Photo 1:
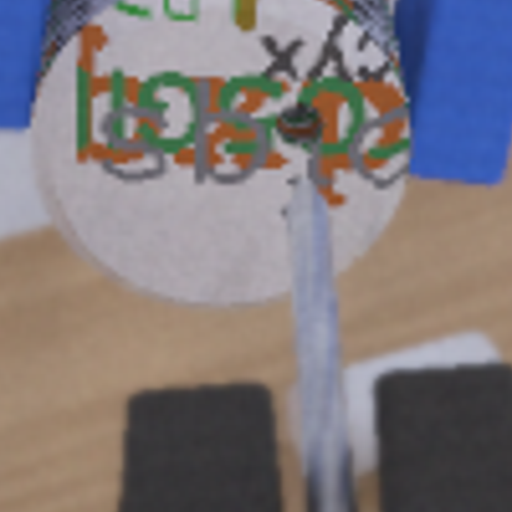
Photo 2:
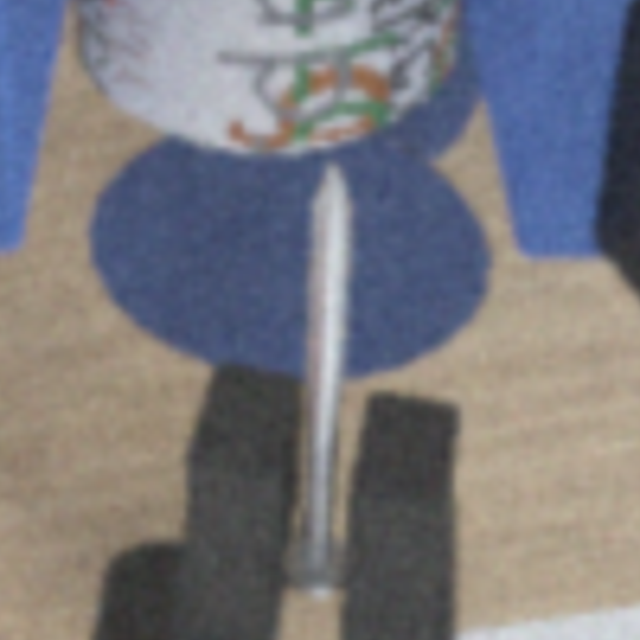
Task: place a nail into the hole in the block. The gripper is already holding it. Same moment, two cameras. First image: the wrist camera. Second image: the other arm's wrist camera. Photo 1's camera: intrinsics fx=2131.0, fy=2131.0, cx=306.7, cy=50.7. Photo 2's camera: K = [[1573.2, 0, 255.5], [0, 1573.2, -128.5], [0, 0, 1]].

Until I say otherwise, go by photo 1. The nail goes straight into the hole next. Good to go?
Yes. It's lined up and straight, so slide it straight in.
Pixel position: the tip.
(305, 178)
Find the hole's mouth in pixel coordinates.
(299, 124)
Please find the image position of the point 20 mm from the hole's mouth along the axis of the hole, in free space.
(310, 262)
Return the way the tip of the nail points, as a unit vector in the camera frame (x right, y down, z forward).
[-0.04, -0.44, 0.90]
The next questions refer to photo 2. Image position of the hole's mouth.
(337, 77)
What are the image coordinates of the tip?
(334, 164)
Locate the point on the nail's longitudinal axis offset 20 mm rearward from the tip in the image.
(325, 350)
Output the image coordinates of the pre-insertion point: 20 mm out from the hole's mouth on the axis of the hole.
(328, 275)
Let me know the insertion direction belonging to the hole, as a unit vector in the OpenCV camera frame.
[0.01, -0.88, -0.47]
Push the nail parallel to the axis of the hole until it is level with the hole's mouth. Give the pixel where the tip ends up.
(337, 77)
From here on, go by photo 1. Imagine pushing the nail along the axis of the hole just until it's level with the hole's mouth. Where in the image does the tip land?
(300, 124)
